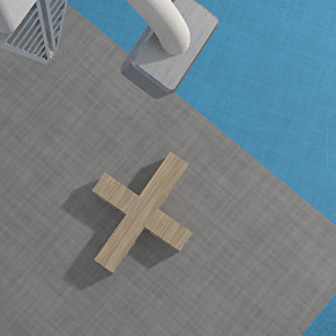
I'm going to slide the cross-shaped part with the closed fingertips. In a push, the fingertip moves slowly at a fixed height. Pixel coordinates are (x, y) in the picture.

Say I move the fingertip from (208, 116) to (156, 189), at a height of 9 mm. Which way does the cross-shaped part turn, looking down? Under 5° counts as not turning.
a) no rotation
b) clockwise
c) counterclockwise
a
